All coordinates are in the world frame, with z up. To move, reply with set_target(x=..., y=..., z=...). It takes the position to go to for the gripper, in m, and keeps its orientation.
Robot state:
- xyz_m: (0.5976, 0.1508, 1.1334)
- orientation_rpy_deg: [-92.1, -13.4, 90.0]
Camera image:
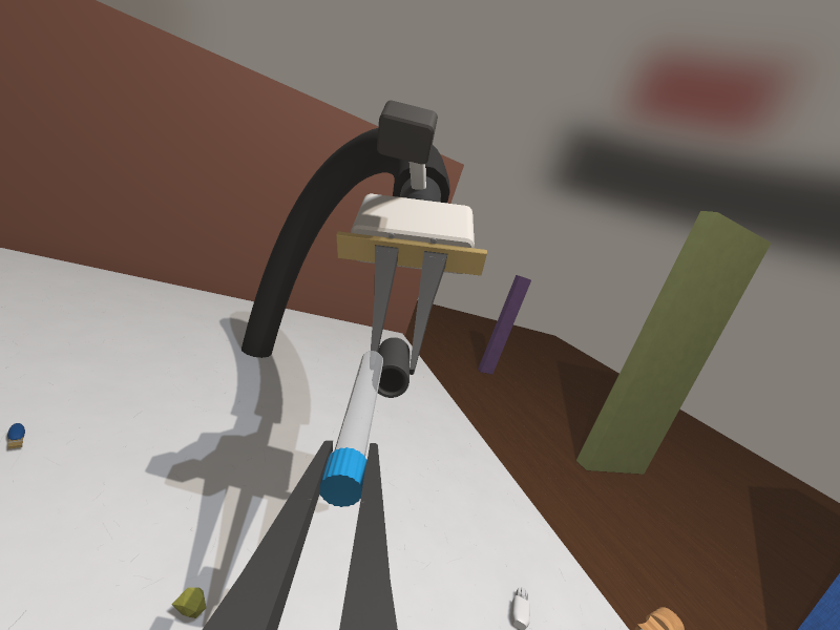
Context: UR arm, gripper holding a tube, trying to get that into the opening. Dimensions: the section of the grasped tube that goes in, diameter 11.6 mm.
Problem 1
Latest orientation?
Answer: [-92.1, -13.4, 90.0]
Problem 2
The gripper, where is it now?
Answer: (0.5976, 0.1508, 1.1334)
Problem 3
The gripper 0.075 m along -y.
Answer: set_target(x=0.5976, y=0.0758, z=1.1334)
